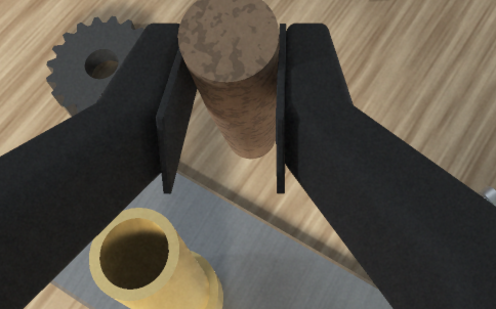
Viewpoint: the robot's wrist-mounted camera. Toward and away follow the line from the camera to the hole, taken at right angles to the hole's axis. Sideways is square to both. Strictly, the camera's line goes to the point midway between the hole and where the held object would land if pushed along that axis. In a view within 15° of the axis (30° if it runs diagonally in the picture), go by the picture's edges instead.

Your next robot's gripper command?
Tilt the grasped stopper's tail end 2° right and 4° away from the camera, pivoting on its tip. Move the grasped stopper 26.4 mm left and 8.1 mm towards the camera. Then slide it straight in.
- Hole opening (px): [134, 252]
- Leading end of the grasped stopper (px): [251, 134]
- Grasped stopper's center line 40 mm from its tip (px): [232, 52]
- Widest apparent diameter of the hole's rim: 74 px
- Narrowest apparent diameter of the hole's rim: 66 px
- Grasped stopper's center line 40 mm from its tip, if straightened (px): [234, 26]
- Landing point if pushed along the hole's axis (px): [252, 140]
